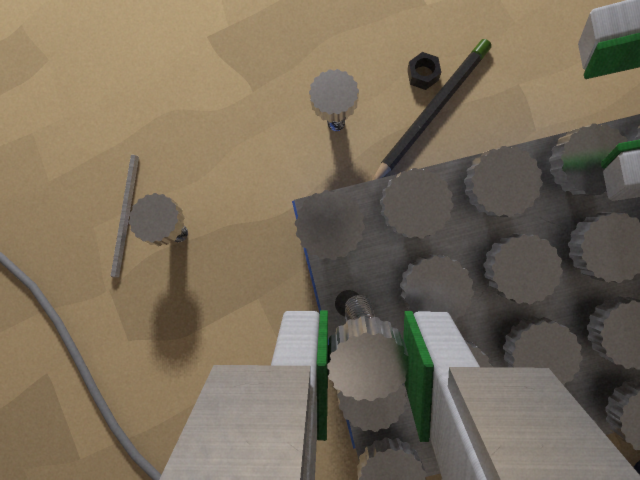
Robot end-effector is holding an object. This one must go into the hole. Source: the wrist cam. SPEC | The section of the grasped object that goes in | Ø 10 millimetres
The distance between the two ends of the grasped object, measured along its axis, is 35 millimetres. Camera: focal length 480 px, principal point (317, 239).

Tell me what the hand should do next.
Tilt the object's back end 20 degrees up in the image, pivoting on its tip. Move the object 3 mm left and 1 mm down in the image. Then push it straight in.

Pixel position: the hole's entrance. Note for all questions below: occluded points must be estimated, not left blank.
(348, 303)

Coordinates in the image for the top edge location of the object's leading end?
(358, 294)

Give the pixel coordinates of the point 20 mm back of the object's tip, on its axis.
(363, 338)

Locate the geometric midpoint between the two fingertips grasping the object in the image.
(365, 342)

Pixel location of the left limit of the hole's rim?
(334, 303)

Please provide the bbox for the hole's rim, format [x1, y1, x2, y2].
[335, 290, 362, 317]

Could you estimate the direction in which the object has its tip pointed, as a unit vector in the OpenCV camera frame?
[-0.01, -0.38, 0.93]

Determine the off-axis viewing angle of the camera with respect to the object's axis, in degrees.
31 degrees

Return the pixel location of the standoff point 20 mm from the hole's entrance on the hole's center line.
(351, 314)

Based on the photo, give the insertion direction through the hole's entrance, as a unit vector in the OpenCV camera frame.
[0.01, -0.04, 1.00]

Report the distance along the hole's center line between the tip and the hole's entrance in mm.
Hard to tell when looking along the axis: roughly 6 to 25 mm. A look from the side would help.

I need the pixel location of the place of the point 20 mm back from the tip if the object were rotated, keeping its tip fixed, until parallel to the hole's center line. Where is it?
(362, 318)
